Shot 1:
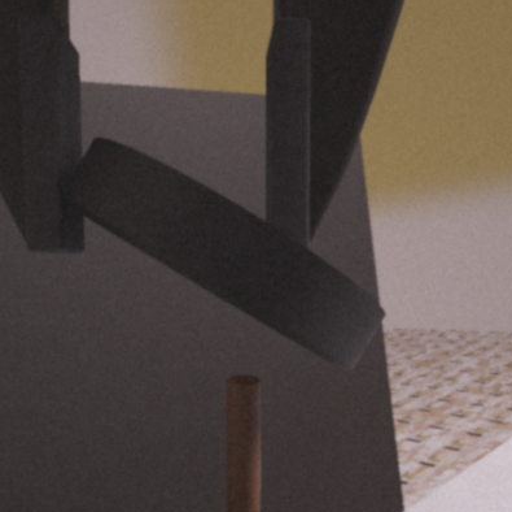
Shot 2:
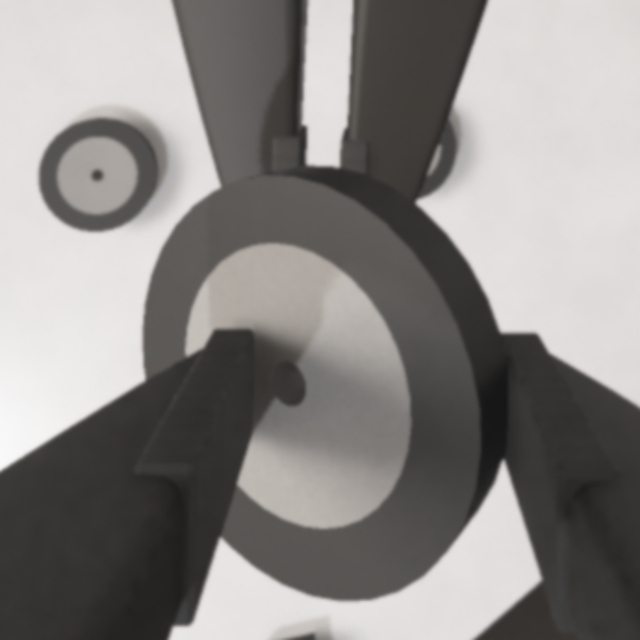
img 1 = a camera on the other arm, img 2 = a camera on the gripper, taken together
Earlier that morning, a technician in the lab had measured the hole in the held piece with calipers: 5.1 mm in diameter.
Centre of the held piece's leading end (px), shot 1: (208, 288)
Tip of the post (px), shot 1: (243, 378)
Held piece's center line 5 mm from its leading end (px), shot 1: (226, 258)
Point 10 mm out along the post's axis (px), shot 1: (243, 308)
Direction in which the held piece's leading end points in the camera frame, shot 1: [-0.51, 0.86, 0.03]
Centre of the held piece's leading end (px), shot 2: (333, 355)
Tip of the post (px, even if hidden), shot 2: (302, 301)
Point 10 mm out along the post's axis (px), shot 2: (295, 322)
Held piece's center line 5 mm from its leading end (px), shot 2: (309, 370)
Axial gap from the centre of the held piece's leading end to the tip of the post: 13 mm
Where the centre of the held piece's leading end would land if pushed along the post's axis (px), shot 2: (337, 324)
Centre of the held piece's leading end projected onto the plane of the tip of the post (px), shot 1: (209, 373)
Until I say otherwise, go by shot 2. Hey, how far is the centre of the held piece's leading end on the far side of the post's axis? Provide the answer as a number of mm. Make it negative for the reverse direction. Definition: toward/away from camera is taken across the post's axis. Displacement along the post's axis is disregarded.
2
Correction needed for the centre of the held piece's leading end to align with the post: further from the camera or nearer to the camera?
Nearer
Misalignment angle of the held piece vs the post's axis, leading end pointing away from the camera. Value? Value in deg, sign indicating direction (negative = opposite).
-12
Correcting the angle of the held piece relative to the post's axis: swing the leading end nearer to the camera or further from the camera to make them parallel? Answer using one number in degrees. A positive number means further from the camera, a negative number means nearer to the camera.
12
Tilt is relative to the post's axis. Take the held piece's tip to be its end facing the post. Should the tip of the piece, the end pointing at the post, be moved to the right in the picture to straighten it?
No
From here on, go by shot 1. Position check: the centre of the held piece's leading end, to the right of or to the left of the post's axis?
Left
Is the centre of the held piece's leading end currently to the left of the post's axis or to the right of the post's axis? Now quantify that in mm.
5 mm left
